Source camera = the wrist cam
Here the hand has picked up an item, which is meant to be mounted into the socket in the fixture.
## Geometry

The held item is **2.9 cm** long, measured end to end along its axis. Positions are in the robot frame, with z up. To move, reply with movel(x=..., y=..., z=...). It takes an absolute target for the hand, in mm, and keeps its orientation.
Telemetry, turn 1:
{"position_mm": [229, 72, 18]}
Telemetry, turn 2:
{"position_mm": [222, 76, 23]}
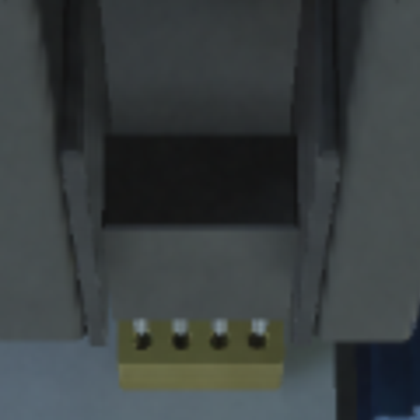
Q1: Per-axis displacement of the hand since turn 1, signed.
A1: [-7, 4, 5]
